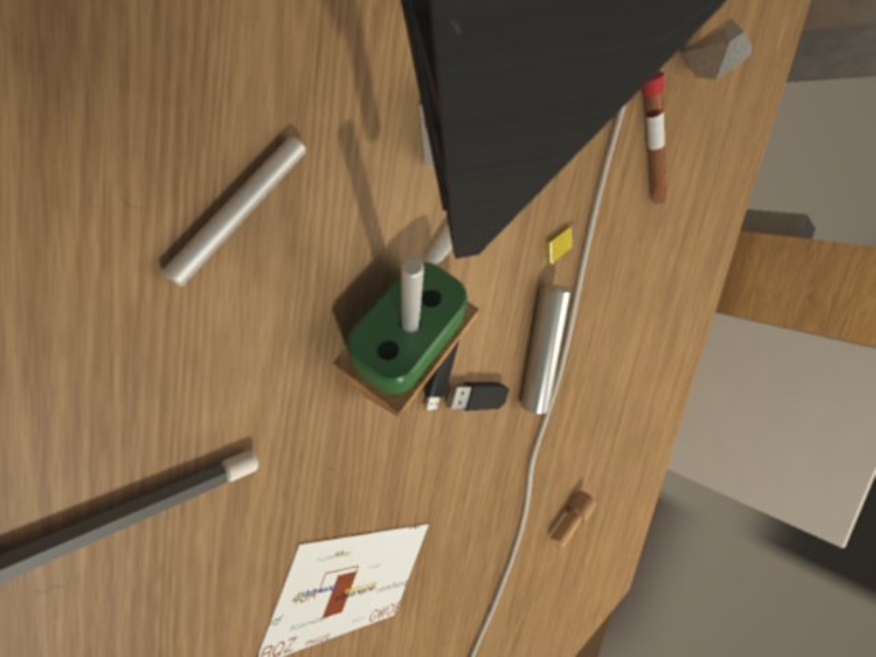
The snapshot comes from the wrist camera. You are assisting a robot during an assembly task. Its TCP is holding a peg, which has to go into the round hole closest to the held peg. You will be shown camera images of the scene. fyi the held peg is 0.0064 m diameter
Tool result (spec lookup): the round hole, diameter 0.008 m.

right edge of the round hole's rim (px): (441, 299)
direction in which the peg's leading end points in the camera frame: [-0.22, 0.14, 0.96]
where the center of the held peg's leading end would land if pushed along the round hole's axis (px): (428, 299)
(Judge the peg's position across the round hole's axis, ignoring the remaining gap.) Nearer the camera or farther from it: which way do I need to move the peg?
Farther from it.
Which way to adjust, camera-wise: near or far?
Far.
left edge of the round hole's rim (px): (420, 296)
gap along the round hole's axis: 32.9 mm
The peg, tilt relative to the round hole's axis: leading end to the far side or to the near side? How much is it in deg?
12 degrees to the far side
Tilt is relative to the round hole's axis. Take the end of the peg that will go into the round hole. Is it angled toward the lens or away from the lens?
Away from the lens
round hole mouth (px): (431, 297)
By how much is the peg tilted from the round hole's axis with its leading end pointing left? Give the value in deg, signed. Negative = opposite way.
+10
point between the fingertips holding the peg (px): (459, 227)
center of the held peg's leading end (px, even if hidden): (434, 253)
